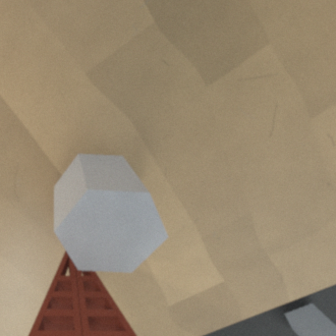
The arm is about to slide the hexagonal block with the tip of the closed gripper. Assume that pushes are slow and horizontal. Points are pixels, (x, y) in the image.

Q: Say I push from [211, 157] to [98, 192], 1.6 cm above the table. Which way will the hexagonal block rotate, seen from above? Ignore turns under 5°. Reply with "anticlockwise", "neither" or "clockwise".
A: anticlockwise
